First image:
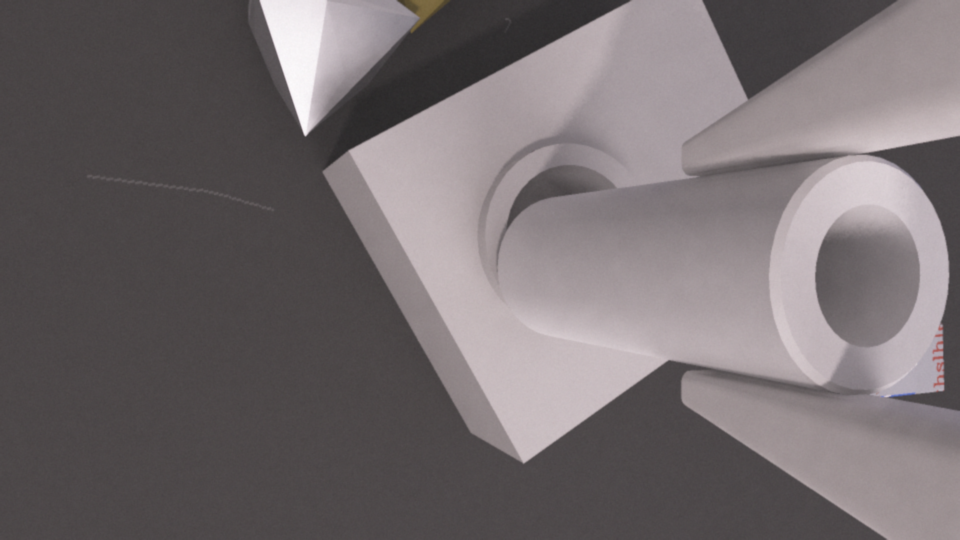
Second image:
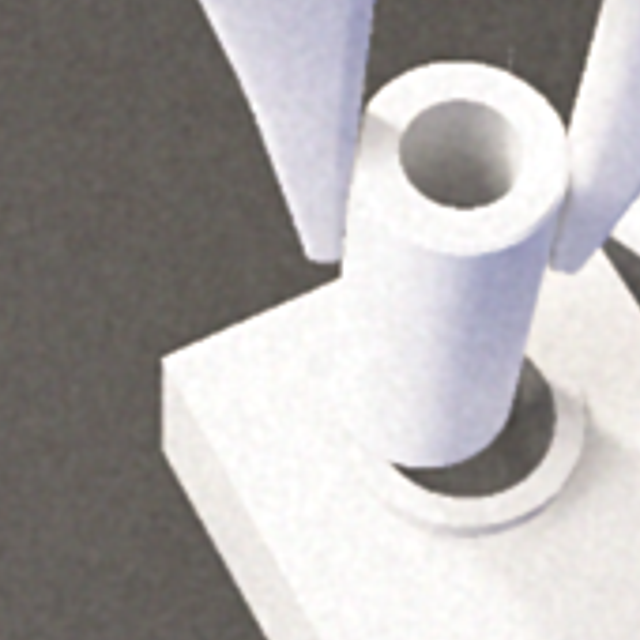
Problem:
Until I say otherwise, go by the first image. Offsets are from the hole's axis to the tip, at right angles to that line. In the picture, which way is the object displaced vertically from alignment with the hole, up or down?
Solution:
Down

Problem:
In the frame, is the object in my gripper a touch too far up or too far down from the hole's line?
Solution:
down

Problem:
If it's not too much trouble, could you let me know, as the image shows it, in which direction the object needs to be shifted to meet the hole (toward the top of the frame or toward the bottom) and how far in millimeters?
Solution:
Toward the top of the frame, 6.5 mm

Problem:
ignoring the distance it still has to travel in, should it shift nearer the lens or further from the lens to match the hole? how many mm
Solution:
further from the lens, 4.2 mm

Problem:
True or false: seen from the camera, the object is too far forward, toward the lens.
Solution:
True

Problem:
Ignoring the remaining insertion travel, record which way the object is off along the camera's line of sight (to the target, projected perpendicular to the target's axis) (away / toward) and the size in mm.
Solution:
Toward, 4.2 mm

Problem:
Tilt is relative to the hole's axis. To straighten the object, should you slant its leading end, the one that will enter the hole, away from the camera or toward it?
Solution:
away

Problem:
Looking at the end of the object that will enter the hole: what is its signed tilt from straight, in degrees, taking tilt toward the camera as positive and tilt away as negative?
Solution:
3°

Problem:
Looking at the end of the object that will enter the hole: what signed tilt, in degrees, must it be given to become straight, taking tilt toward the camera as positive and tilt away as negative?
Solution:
-3°
